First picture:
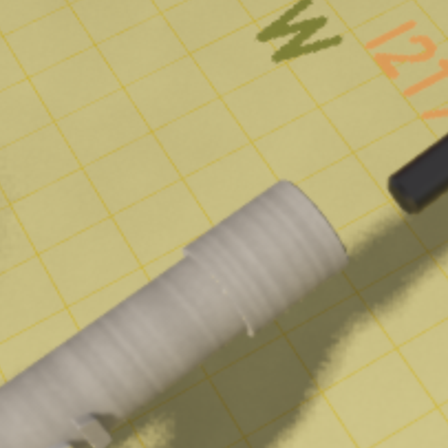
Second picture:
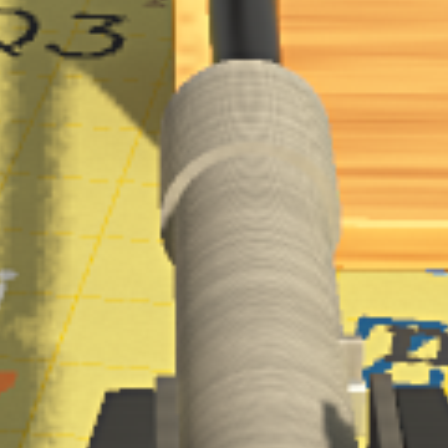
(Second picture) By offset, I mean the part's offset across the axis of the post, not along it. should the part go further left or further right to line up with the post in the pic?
further right
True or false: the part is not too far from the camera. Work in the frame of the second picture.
True
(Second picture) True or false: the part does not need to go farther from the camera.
False
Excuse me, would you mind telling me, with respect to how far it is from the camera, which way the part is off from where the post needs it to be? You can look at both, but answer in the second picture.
Too near the camera
